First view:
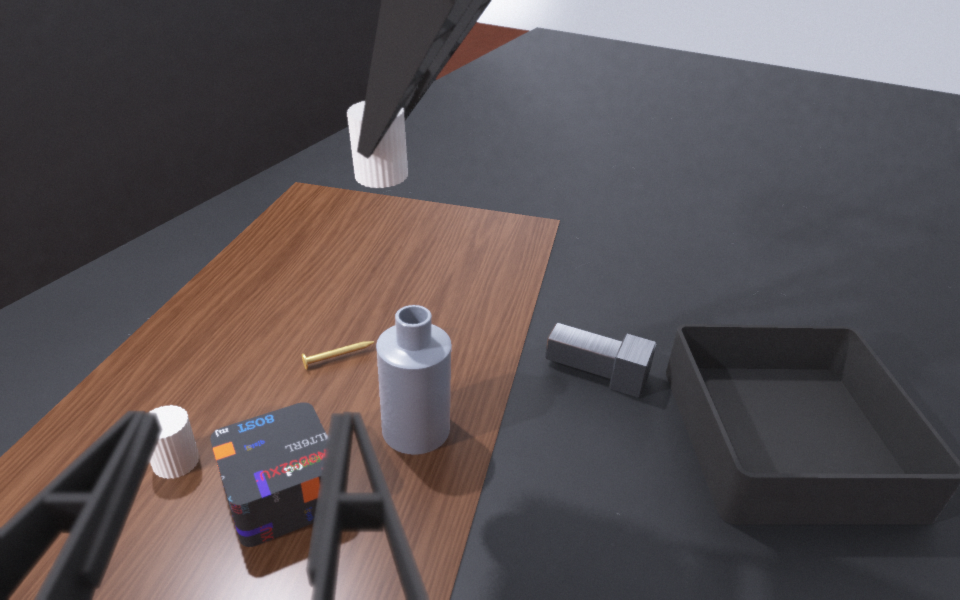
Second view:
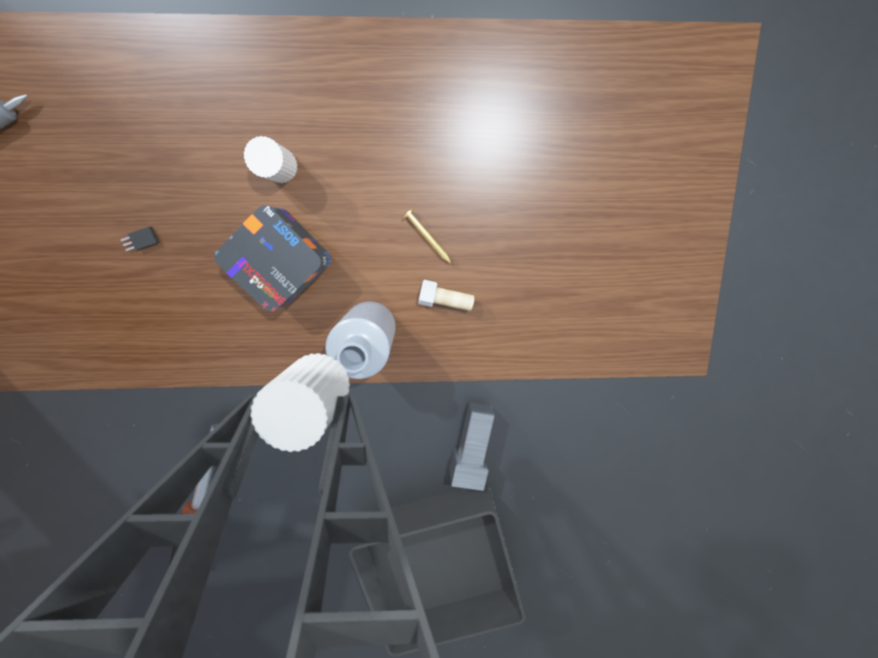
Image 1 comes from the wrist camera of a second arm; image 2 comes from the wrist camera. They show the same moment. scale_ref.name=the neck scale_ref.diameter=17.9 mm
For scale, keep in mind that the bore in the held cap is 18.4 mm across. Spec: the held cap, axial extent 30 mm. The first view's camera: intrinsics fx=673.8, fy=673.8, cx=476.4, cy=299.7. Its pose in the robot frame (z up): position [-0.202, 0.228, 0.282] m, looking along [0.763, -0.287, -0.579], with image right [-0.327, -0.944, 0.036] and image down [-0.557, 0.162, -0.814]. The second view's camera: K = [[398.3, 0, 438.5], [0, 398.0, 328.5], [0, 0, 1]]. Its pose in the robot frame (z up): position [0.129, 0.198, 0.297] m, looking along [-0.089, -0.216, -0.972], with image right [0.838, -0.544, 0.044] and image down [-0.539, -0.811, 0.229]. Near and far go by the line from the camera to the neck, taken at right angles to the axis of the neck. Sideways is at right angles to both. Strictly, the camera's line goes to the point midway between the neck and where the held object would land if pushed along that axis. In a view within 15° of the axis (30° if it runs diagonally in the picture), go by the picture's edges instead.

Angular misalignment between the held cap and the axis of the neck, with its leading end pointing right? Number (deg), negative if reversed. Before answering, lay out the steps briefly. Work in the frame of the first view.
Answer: Leading end at [381, 175]
10 mm back along its center line: [379, 154]
If it were straight, that would be at [380, 153]
The difference has a component of 0.9 px left
At about 2.35 px/mm, that's 0.9 / 2.35 = 0.4 mm
Its back end leans asin(0.4 / 10) = 2° that way, so its leading end points right
=> 2
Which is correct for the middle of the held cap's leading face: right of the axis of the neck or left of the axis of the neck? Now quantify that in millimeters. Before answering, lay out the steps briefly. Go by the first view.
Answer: Leading end at [381, 175], neck at [413, 315]
Gap along the axis ≈ 73.6 mm
Pushed straight on, it lands at [388, 310]
Its miss has a component of 24.7 px left
Scale that way ≈ 2.01 px/mm
Offset = 24.7 / 2.01 = 12.3 mm
=> Left, 12.3 mm
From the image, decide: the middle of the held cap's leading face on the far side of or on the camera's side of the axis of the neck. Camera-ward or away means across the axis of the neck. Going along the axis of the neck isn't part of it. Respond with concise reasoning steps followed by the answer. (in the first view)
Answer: The first view: leading end at [381, 175], neck at [413, 315]
The second view: leading end at [318, 383], neck at [352, 358]
Let g be the gap along the axis, d the offset away from the first view's camera, and s the offset to the right in the first view
s ≈ -12.2 mm
In the first view it looks 61.7 mm out along the axis: 0.8 g + 0.6 d + 0.01 s = 61.7
In the second view it looks 14.1 mm out along the axis: 0.34 g - 0.73 d + 0.6 s = 14.1
Solving: g = 73.6 mm, d = 4.9 mm
=> Far side
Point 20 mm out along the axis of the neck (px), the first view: [412, 281]
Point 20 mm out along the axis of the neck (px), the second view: [346, 369]
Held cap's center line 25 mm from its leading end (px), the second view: [294, 410]
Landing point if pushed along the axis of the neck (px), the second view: [351, 335]
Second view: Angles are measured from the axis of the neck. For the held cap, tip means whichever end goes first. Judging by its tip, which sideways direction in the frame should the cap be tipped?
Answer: Left
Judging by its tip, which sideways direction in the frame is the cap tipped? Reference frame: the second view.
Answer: Right
